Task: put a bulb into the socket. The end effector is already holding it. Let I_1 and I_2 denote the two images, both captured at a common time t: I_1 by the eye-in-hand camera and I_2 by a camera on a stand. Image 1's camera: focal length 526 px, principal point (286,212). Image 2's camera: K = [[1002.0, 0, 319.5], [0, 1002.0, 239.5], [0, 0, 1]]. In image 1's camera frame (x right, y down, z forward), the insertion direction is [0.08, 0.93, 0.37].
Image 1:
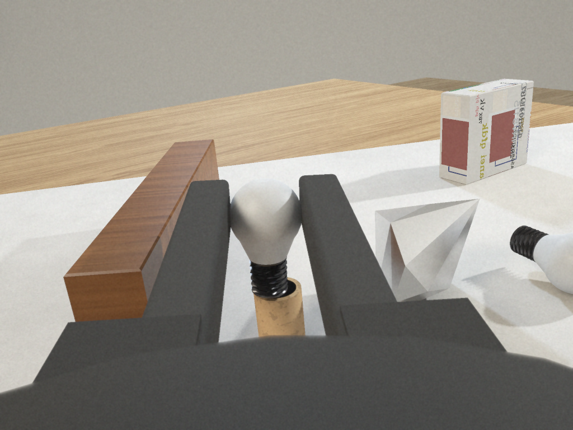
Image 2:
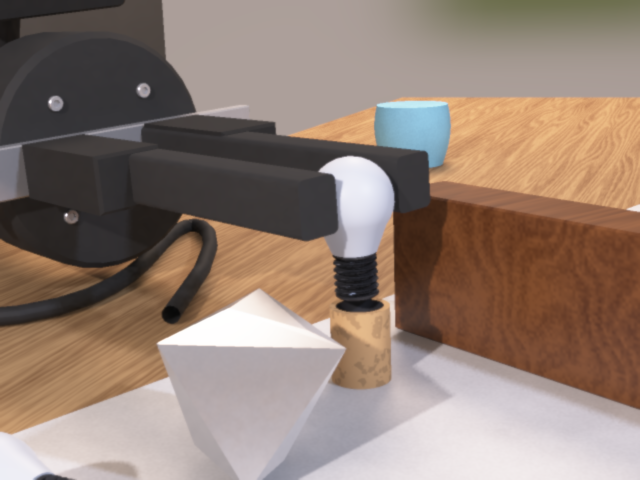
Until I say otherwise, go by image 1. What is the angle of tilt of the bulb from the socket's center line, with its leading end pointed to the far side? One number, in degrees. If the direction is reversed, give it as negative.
0
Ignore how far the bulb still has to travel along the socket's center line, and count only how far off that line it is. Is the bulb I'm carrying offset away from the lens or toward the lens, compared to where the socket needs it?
It's offset toward the lens.
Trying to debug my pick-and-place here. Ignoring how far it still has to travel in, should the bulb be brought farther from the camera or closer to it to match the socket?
Farther
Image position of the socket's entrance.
(277,288)
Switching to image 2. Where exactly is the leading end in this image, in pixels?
(357,294)
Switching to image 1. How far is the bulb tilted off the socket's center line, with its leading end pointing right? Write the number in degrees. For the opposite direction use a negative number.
-3
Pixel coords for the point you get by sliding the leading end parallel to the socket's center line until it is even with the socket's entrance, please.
(270,294)
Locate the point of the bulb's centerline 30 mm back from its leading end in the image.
(265,201)
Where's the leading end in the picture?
(269,289)
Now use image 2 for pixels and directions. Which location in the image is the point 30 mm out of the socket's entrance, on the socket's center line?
(356,192)
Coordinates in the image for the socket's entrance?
(359,305)
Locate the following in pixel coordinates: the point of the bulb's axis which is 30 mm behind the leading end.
(350,183)
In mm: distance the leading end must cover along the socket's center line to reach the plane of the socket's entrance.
1.7 mm
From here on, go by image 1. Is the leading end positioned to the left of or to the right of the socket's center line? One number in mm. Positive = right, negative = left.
-2.4
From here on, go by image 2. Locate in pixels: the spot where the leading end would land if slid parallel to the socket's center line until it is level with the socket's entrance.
(357,300)
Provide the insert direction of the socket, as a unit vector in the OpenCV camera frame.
[0.03, 0.97, 0.23]
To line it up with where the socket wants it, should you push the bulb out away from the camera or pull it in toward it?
Pull in
